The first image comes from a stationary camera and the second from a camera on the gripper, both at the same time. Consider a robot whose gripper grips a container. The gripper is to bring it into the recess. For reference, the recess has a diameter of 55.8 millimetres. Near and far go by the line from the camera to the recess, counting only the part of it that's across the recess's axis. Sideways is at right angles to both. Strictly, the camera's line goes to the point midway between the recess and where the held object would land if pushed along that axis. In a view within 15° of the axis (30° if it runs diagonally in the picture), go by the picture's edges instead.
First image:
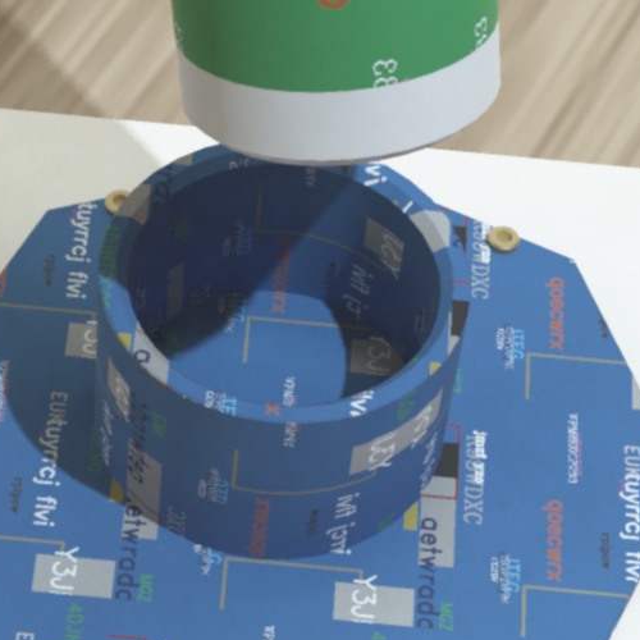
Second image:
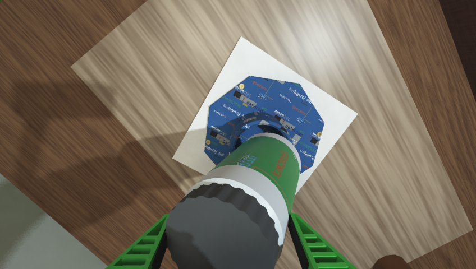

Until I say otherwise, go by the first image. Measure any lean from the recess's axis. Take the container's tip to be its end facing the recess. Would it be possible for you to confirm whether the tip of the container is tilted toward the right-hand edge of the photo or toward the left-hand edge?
It is tilted toward the right-hand edge.
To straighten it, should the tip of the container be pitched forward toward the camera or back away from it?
The tip should be pitched back away from the camera.
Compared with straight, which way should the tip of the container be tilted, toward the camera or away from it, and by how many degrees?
Away from the camera, 20°
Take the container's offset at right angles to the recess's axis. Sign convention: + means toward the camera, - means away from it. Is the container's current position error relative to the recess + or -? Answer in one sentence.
The error is -.
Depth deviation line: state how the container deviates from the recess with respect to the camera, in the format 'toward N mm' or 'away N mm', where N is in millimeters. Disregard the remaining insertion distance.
away 3.4 mm
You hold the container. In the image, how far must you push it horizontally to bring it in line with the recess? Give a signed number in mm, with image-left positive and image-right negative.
+5.9 mm
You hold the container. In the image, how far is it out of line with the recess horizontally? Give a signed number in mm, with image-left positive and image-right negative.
-5.9 mm
